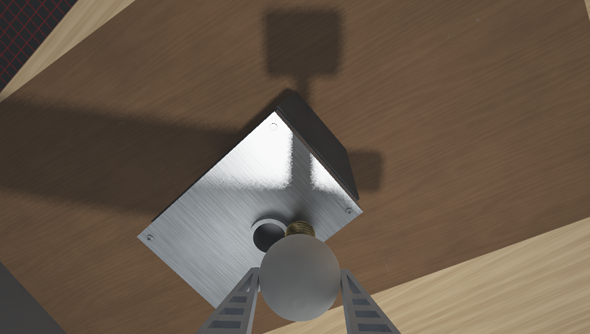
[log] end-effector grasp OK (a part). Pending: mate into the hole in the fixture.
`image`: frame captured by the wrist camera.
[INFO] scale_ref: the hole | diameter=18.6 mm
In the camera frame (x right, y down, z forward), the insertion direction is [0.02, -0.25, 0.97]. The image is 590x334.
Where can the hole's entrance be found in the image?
[269, 238]

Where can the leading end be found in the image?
[300, 234]

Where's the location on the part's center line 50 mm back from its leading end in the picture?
[299, 295]

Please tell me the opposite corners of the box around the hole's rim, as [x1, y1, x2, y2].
[253, 223, 286, 253]

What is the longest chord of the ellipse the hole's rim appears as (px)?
33 px

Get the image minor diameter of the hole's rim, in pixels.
30 px

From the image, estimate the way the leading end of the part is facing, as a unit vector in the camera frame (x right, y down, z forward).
[0.02, -0.25, 0.97]

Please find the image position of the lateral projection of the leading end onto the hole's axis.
[269, 238]

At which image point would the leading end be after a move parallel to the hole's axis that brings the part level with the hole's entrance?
[300, 233]

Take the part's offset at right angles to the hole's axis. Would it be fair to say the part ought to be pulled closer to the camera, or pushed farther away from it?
pushed

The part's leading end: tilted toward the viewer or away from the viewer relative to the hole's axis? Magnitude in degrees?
0.0°

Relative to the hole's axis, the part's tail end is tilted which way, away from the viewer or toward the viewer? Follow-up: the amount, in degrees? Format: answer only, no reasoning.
0.0°
